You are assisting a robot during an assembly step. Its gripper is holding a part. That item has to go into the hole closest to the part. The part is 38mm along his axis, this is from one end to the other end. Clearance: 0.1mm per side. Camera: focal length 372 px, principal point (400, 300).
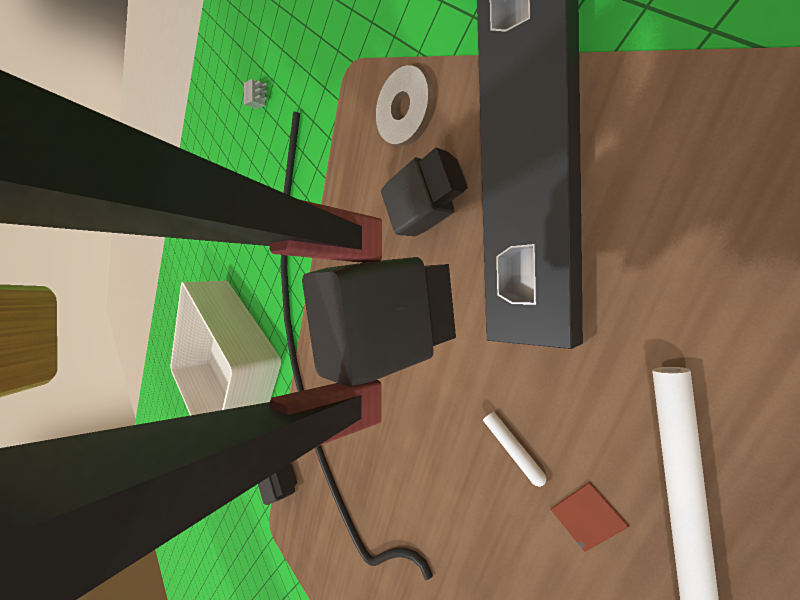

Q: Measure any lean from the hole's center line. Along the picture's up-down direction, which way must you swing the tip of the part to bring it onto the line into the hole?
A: Downward

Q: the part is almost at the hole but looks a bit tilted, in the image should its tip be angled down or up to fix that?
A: its tip should be angled down.

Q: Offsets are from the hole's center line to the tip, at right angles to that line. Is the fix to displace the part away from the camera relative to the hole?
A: No

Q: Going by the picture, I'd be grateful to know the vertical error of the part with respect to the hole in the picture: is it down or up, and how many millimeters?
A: Down, 6 mm

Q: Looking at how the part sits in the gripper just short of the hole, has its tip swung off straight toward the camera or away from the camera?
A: Its tip has swung 5° toward the camera.
